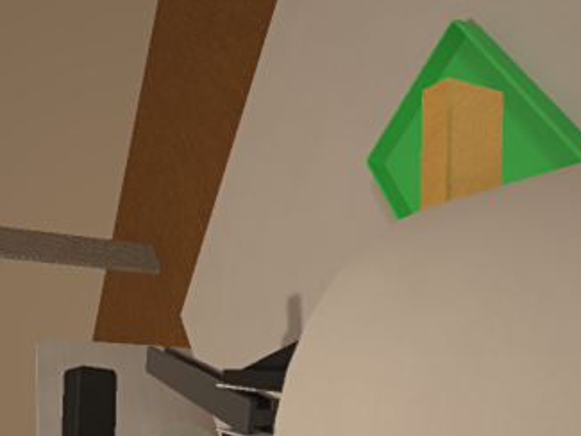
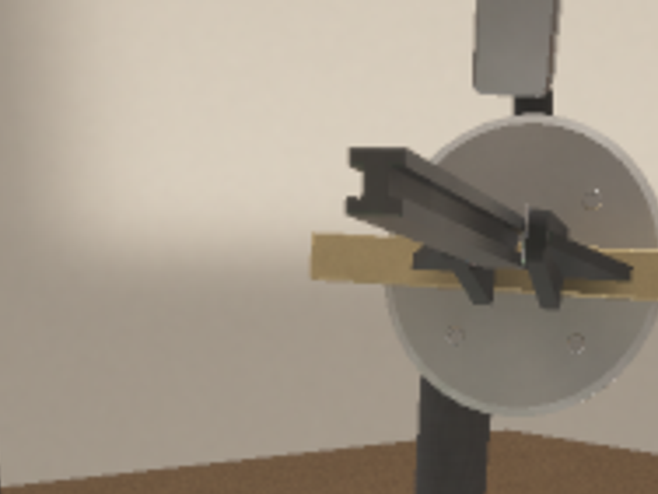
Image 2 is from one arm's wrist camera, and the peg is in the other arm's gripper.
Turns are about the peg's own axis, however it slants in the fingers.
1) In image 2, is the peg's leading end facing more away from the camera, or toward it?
toward

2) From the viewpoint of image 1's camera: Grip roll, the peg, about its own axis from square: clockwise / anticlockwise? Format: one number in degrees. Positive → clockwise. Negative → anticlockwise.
0.0
